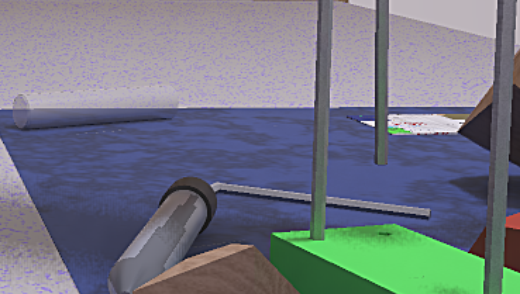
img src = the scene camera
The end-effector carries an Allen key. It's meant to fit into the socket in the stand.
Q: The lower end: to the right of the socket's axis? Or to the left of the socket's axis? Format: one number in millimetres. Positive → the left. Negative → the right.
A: 2
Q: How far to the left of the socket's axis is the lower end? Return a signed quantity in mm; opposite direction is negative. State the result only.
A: 2
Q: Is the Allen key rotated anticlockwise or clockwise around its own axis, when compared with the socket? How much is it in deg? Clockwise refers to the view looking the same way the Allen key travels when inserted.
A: Can't tell exactly from this view: somewhere between 30° clockwise and 19° anticlockwise. A closer look or another angle would help.
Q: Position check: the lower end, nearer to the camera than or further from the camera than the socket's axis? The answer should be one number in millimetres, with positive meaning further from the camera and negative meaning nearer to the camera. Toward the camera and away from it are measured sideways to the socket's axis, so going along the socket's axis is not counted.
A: 40
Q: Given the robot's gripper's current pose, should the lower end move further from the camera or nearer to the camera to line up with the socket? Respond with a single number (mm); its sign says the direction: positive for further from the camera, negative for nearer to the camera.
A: -40
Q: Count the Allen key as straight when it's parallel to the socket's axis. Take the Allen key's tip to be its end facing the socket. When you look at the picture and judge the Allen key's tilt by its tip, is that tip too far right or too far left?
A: The tip is too far right.
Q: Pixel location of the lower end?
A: (381, 164)
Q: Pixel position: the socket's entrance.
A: (383, 233)
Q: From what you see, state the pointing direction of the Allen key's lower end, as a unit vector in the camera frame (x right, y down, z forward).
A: [0.02, 1.00, 0.09]
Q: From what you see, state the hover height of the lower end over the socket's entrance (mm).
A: 12 mm
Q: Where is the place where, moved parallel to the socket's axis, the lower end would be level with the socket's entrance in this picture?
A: (379, 202)
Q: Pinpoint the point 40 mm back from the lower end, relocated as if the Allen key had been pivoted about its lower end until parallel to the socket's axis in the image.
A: (386, 34)
